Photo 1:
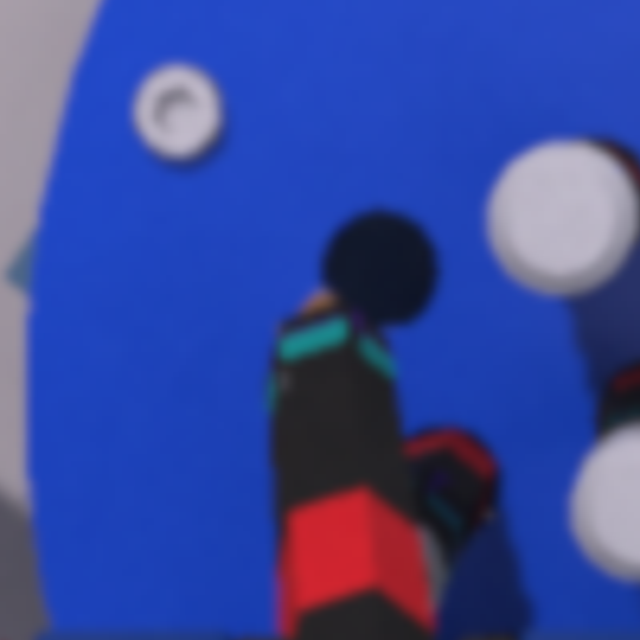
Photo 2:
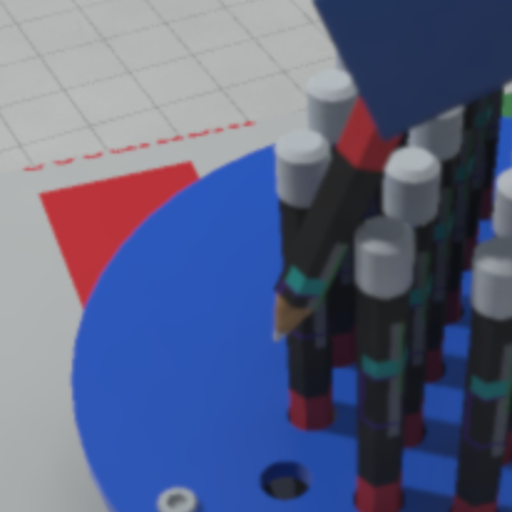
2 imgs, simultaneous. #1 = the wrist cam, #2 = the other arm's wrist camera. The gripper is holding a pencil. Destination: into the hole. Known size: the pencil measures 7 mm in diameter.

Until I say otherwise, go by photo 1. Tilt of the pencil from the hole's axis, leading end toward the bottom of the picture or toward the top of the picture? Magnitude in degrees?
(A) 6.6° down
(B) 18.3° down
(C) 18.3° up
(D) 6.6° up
C
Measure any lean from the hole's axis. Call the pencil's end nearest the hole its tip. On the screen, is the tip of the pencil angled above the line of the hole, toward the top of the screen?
Yes
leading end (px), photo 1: (320, 296)
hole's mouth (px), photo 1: (379, 271)
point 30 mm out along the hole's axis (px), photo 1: (324, 294)
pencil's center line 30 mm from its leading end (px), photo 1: (345, 530)
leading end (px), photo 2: (276, 339)
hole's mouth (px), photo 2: (285, 480)
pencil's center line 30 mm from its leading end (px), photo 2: (355, 170)
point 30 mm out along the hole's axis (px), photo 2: (276, 333)
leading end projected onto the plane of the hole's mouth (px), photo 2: (285, 482)
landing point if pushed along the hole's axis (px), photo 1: (374, 274)
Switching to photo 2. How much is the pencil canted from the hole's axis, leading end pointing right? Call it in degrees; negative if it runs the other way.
-20.2
